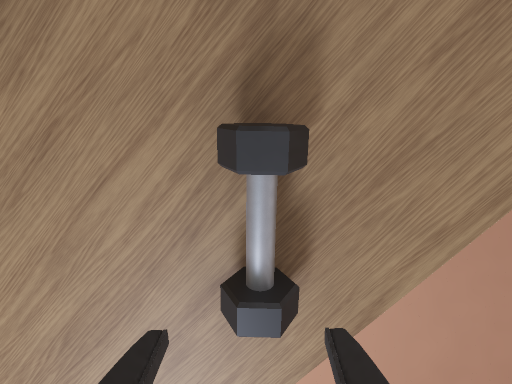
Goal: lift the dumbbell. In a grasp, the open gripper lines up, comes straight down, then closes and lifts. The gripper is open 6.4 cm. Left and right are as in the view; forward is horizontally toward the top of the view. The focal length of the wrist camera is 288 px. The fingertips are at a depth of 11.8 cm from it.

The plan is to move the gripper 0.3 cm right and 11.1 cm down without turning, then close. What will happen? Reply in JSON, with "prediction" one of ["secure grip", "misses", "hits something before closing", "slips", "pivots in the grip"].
{"prediction": "slips"}

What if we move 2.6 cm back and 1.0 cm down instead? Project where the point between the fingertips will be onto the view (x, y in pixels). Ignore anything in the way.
(247, 366)

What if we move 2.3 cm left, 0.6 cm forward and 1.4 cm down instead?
(196, 299)

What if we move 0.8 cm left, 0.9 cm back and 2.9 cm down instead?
(233, 307)

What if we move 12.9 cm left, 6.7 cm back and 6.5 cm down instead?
(67, 341)
